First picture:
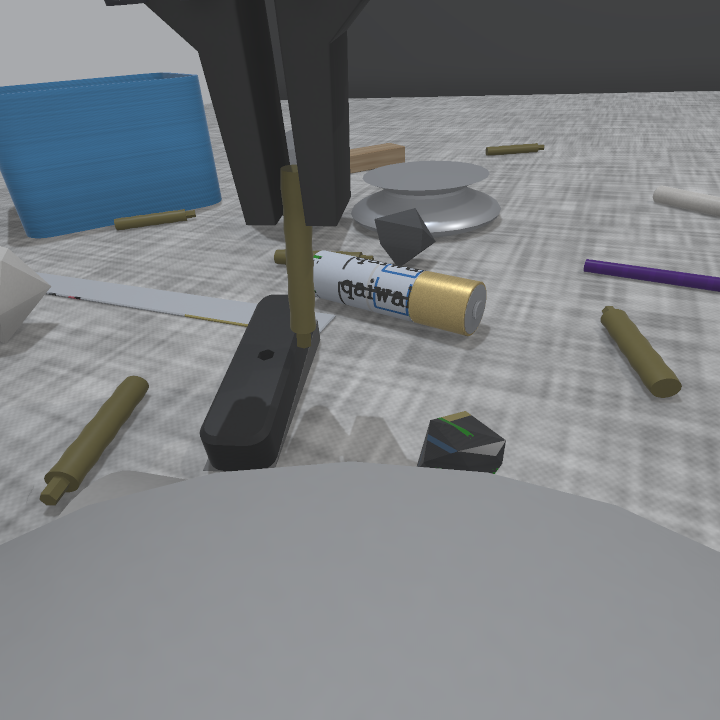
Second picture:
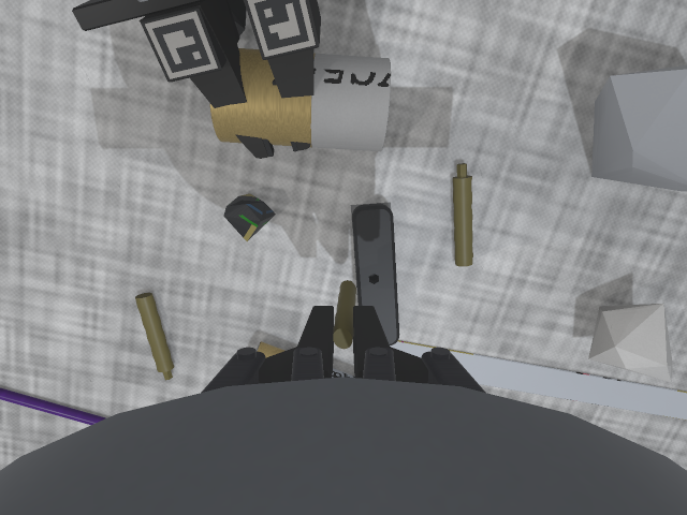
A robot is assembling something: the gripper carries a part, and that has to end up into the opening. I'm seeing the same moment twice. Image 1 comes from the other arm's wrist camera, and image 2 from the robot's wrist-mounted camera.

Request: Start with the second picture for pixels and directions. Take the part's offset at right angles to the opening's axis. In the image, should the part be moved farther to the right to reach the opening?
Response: Yes

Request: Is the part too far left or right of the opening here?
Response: left

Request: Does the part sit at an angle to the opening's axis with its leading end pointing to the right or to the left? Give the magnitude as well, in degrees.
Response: 4° right

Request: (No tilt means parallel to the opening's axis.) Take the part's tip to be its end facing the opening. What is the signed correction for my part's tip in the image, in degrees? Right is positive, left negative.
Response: -4°

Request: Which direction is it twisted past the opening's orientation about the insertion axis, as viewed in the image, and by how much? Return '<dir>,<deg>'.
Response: counterclockwise,13

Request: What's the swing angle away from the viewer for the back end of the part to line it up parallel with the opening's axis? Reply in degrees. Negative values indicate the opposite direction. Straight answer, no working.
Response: -7

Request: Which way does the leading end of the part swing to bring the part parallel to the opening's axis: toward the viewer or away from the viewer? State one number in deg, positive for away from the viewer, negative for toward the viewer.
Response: 7
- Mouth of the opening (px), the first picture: (266, 354)
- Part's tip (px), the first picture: (304, 344)
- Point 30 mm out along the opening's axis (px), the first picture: (242, 256)
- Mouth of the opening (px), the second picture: (374, 278)
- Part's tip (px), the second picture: (348, 284)
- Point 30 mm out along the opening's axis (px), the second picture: (379, 299)
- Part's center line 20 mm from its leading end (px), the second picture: (346, 304)
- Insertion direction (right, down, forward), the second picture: [0.00, -0.21, 0.98]
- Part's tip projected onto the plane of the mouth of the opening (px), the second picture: (348, 282)
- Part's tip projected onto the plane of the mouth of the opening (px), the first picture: (305, 353)

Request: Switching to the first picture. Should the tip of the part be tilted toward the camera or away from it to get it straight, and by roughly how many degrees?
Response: Away from the camera, 6°

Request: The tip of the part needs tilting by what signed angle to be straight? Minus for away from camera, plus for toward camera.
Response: -6°
